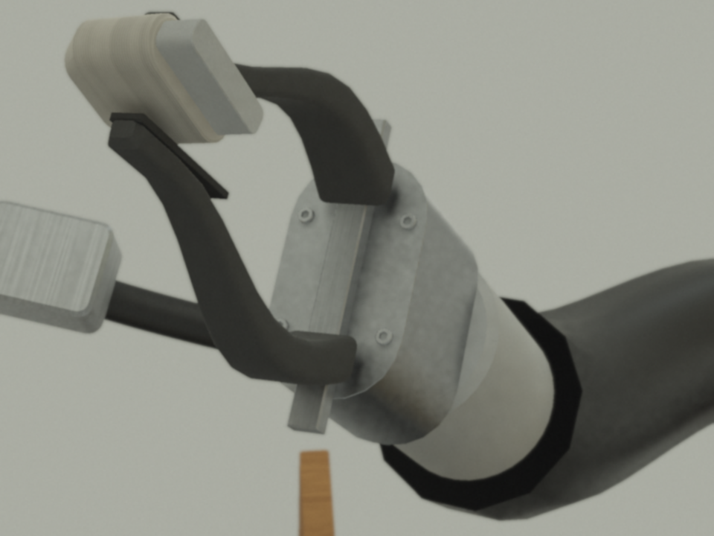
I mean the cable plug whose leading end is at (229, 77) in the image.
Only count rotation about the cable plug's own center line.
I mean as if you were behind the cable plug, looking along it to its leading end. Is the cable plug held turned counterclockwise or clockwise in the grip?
Counterclockwise
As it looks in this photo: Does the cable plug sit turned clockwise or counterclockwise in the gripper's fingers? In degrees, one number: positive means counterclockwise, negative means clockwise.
-15
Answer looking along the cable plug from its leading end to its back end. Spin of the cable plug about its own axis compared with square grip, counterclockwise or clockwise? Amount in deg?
15° clockwise
